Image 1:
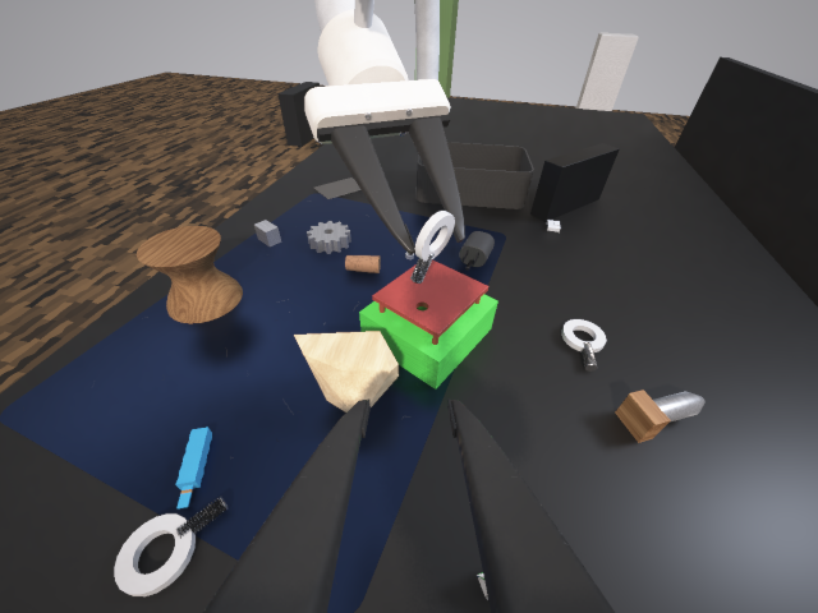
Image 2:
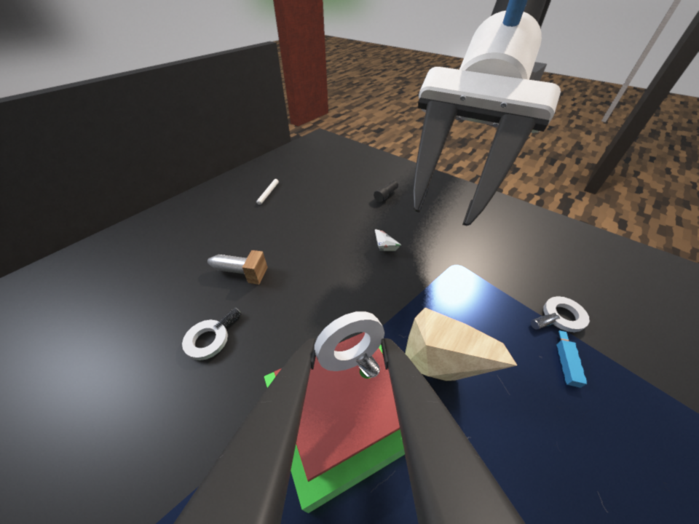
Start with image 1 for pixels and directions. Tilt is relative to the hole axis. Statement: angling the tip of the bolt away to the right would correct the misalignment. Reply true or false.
true
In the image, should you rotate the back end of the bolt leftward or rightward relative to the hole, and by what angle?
Leftward, 19°
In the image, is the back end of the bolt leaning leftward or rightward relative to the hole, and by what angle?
Rightward, 19°
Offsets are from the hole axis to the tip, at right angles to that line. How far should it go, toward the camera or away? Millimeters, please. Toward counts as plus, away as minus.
+6.0 mm
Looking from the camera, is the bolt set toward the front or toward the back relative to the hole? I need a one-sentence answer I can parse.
It is set toward the back.
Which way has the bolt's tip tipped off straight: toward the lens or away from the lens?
Toward the lens, by 10°.
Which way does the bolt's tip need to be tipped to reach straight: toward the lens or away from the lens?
Away from the lens, by 10°.
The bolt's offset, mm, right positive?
-5.9 mm
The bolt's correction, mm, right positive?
5.9 mm
